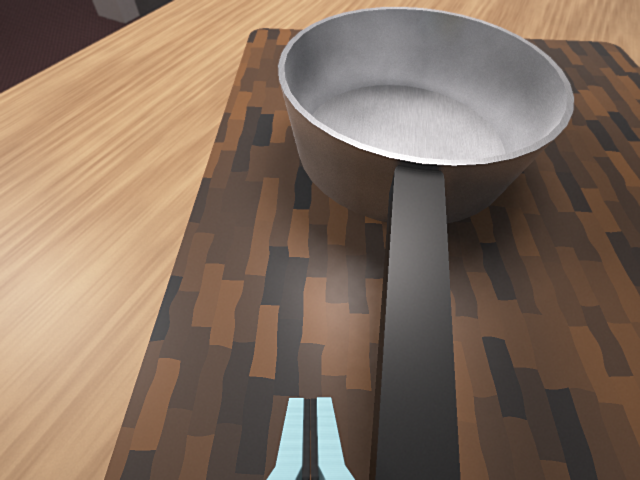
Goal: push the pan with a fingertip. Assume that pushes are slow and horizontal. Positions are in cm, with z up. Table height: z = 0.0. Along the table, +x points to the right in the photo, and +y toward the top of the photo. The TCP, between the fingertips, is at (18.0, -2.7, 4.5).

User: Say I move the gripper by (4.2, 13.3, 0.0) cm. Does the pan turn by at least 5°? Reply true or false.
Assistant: false

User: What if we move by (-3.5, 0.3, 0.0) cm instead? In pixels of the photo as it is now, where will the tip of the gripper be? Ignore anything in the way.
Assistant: (194, 408)

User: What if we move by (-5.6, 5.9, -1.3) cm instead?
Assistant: (178, 271)

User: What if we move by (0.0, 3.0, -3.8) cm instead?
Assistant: (311, 359)

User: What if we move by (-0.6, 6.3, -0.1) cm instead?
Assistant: (298, 248)
